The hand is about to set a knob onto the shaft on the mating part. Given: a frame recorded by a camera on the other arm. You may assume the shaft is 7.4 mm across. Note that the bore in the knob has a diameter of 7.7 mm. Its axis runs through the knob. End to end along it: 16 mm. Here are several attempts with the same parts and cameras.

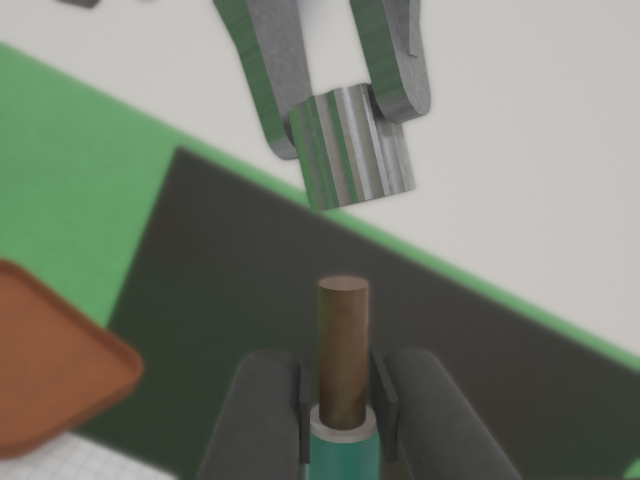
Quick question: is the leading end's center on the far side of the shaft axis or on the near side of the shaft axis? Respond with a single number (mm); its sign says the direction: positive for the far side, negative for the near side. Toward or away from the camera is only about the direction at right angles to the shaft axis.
+4.7
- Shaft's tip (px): x=343, y=282
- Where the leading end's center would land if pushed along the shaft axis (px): x=362, y=274

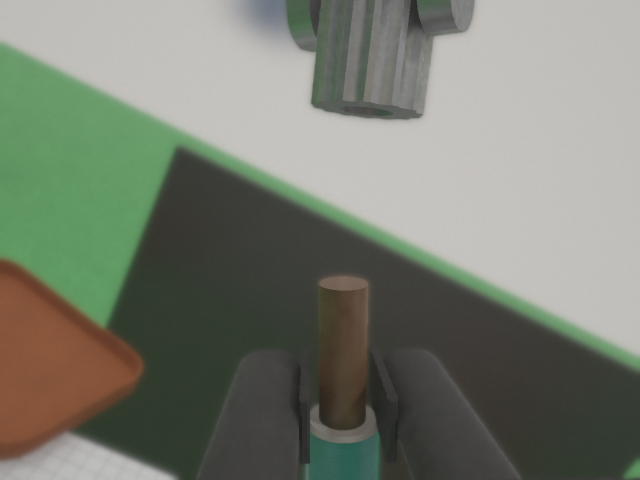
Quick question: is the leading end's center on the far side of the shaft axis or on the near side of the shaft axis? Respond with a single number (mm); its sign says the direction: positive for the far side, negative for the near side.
+3.8
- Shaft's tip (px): x=343, y=282
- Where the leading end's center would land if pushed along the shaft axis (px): x=363, y=276

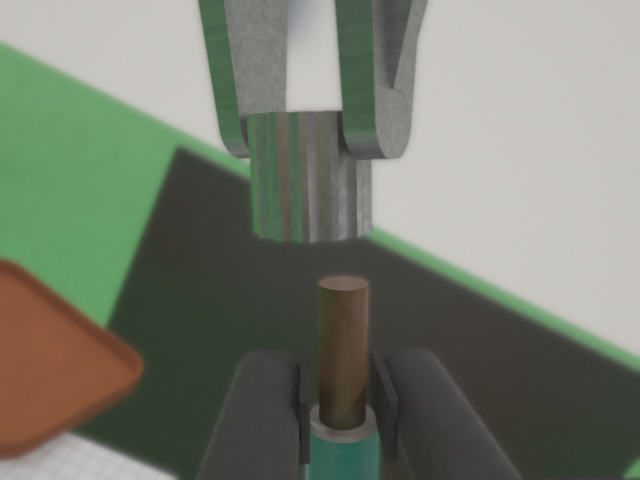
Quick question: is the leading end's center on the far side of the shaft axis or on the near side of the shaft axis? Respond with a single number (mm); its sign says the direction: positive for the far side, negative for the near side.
-3.0
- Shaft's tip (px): x=343, y=282
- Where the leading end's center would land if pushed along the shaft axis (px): x=313, y=288

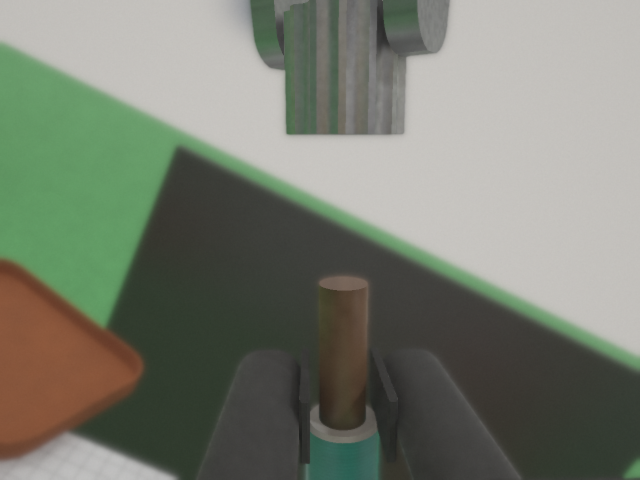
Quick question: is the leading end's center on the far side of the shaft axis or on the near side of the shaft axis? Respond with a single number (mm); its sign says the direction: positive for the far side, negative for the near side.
0.0
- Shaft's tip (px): x=343, y=282
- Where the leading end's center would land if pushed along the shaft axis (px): x=343, y=282

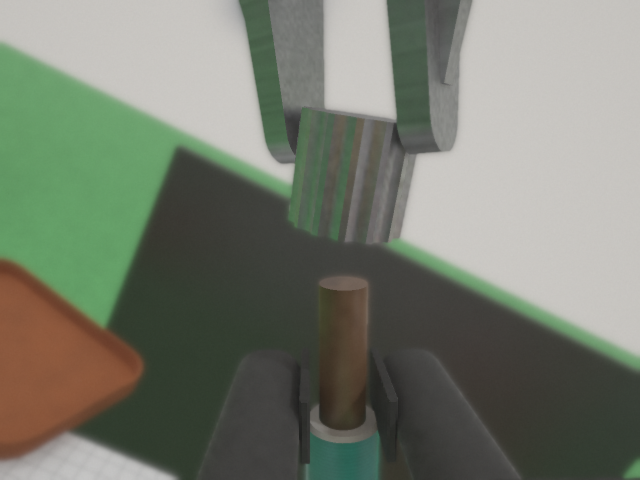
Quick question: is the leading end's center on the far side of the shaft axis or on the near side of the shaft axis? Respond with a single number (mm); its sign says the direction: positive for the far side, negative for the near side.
+0.1
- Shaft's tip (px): x=343, y=282
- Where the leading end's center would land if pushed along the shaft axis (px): x=343, y=282

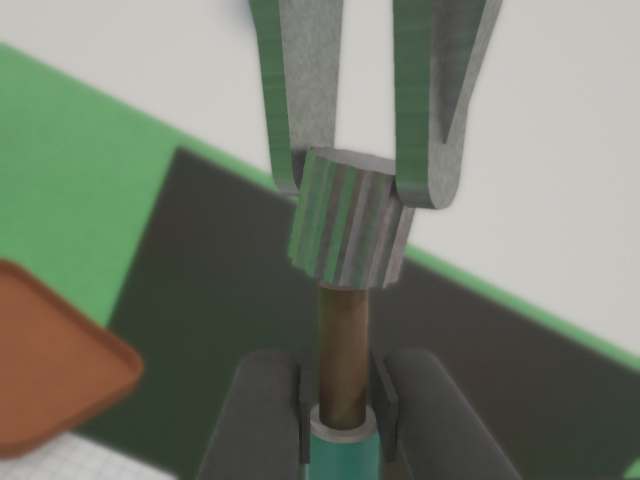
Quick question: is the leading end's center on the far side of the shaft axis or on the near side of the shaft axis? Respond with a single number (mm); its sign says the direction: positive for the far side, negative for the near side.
+0.1
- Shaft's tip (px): x=343, y=282
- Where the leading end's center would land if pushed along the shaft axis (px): x=342, y=282

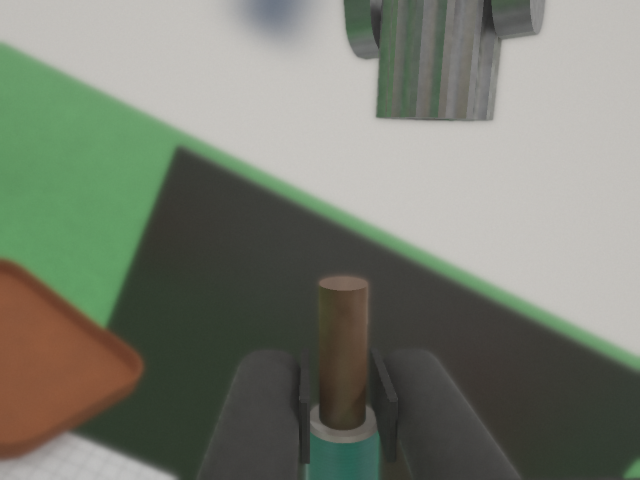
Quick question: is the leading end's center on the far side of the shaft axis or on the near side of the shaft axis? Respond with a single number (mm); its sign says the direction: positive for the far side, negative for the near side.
+3.9
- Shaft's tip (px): x=343, y=282
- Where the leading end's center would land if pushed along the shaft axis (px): x=425, y=278

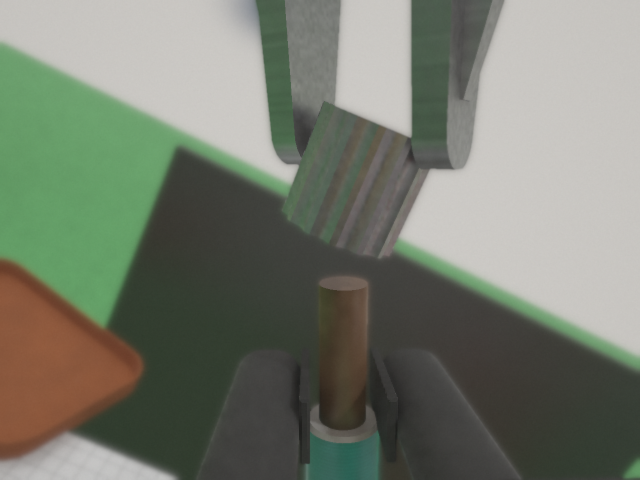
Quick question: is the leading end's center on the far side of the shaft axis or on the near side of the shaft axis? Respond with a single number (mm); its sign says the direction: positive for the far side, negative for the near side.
-2.1
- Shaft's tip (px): x=343, y=282
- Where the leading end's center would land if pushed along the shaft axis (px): x=336, y=287
